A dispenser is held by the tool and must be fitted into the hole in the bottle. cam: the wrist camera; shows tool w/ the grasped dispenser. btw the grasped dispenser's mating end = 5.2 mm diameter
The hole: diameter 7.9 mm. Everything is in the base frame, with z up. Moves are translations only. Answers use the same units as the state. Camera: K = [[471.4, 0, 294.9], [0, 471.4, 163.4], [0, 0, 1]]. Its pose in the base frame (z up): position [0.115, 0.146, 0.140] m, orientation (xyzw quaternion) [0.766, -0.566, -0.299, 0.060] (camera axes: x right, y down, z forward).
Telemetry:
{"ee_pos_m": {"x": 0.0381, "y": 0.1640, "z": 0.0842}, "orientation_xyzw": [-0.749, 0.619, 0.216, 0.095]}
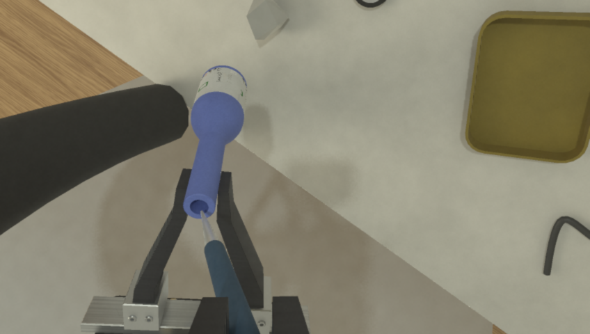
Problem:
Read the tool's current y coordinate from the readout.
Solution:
0.1640 m
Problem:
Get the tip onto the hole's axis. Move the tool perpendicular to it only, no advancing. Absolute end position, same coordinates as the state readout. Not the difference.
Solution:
{"x": 0.0371, "y": 0.1653, "z": 0.0849}
